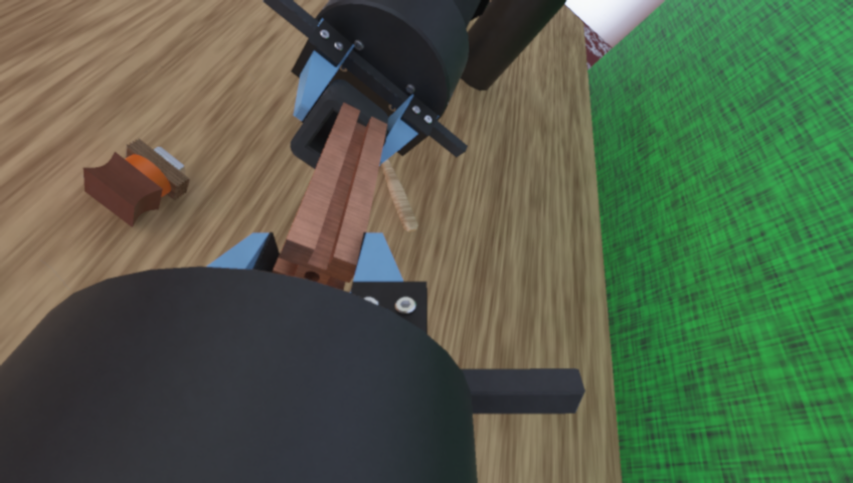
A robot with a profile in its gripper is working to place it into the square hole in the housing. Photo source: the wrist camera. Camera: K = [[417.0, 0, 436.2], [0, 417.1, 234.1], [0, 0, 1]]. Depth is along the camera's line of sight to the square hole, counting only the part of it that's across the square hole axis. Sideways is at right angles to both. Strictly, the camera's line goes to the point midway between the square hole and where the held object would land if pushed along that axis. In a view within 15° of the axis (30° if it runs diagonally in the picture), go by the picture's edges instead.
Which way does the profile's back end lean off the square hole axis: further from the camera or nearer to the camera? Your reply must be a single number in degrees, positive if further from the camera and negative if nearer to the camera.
9.3
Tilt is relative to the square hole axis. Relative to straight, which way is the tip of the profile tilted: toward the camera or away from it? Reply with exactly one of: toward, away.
toward
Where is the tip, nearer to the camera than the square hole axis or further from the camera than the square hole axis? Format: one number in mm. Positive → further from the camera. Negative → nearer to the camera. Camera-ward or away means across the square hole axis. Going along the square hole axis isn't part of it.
-11.3
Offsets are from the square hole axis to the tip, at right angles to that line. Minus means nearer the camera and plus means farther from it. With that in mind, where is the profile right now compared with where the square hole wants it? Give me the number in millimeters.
-11.3 mm
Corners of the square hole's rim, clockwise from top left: (333,111), (371,140), (346,172), (308,146)
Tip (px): (356,132)
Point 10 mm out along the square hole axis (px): (337,150)
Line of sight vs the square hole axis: 20.6 deg
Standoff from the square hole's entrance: 10.0 mm
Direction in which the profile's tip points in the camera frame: [-0.01, -0.64, 0.77]
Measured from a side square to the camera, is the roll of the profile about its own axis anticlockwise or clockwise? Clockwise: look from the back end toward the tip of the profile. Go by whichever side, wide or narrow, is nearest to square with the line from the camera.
Clockwise
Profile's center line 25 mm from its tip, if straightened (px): (350,152)
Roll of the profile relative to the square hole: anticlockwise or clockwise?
Anticlockwise
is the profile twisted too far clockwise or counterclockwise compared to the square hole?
counterclockwise
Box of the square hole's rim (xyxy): [308, 111, 371, 172]
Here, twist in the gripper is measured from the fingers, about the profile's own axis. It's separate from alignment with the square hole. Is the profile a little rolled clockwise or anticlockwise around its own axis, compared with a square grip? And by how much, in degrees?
28.9 deg clockwise
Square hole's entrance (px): (340,143)
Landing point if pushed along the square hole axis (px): (358,125)
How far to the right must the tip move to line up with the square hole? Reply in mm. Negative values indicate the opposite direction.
-5.4
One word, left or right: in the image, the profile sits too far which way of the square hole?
right
